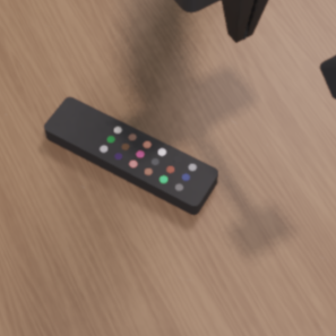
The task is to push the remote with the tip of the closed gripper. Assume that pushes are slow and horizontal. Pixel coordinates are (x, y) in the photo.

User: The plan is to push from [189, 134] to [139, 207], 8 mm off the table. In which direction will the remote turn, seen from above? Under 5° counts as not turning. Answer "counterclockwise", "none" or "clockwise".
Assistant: clockwise
